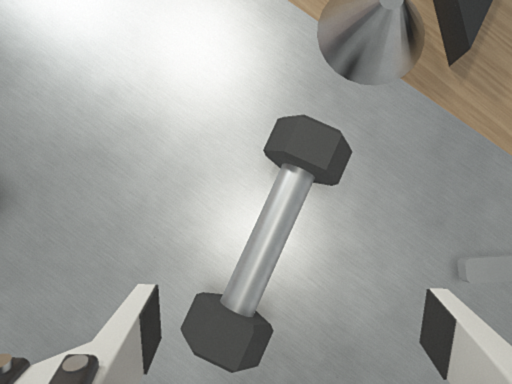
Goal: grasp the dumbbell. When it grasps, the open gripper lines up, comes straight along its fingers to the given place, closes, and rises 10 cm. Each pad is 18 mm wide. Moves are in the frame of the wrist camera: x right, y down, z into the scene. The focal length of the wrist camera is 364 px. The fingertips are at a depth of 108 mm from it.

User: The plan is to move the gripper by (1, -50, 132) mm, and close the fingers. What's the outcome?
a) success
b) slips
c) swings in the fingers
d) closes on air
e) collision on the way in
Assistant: e
